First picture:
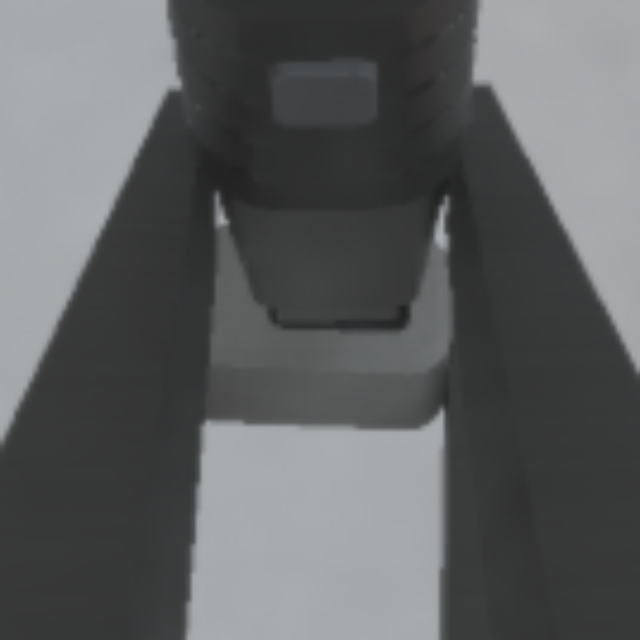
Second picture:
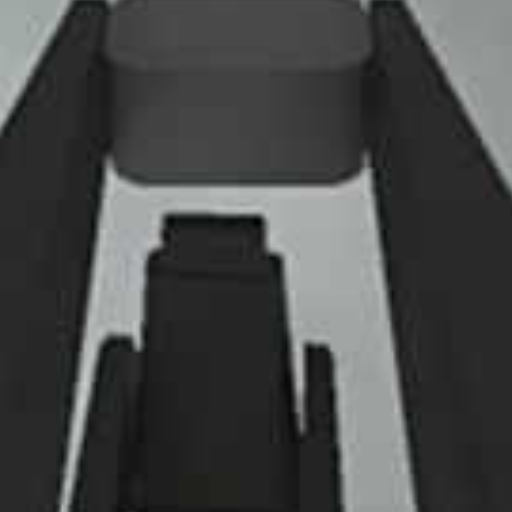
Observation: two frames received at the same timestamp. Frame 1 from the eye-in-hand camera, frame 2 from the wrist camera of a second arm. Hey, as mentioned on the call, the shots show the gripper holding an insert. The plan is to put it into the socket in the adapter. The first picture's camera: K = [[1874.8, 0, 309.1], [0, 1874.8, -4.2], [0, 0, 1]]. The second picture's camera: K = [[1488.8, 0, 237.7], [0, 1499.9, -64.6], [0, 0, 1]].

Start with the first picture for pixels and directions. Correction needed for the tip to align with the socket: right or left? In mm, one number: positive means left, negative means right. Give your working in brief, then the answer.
Tip at (336,305), socket at (339,303)
Gap along the axis ≈ 6.3 mm
Pushed straight in, it lands at (337,333)
Its miss has a component of 2.6 px left
Scale that way ≈ 10.29 px/mm
Offset = 2.6 / 10.29 = 0.3 mm
Final answer: -0.3

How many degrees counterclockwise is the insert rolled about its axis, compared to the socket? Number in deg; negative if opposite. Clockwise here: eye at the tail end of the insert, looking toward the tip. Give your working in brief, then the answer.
Across its tip, its midline runs from (278,306) to (395,303)
Matched to the socket, that would run from (278,302) to (395,307)
So it's rolled about 4° counterclockwise
Final answer: 4

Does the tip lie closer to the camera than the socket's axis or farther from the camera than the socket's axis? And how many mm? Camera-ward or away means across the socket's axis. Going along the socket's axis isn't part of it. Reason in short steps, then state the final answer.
The first picture: tip at (336,305), socket at (339,303)
The second picture: tip at (213,222), socket at (213,157)
Let g be the gap along the axis, d the offset away from the first picture's camera, and s the offset to the right in the first picture
s ≈ -0.3 mm
In the first picture it looks -0.2 mm out along the axis: 0.43 g + 0.91 d = -0.2
In the second picture it looks 6.9 mm out along the axis: 0.8 g - 0.6 d - 0.05 s = 6.9
Solving: g = 6.2 mm, d = -3.2 mm
Final answer: Closer, 3.2 mm
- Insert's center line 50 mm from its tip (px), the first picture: (324,25)
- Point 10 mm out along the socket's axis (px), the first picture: (338,257)
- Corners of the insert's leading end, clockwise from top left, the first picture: (278,290), (395,287), (396,319), (278,322)
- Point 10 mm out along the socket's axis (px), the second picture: (213,229)
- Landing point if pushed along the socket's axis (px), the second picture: (213,175)
